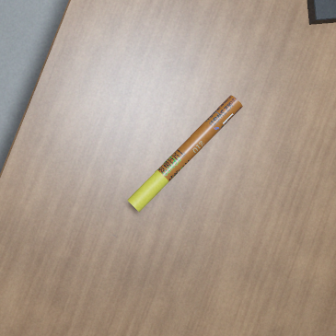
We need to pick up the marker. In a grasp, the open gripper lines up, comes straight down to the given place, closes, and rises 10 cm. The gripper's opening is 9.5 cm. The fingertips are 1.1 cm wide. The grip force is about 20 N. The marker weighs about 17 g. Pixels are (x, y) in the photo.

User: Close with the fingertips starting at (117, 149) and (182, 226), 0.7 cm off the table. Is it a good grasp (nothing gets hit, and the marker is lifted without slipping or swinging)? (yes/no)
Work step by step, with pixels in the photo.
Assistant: Way in: clear.
The fingers overlap it by 0.9 cm from their tips.
Width at the pads: 1.6 cm
Once gripped, the pads press on it head-on.
Weight: about 17 g
Center of mass: (184, 153), 4.6 cm horizontally from the middle of where it's gripped
The pads can hold that.
Answer: yes
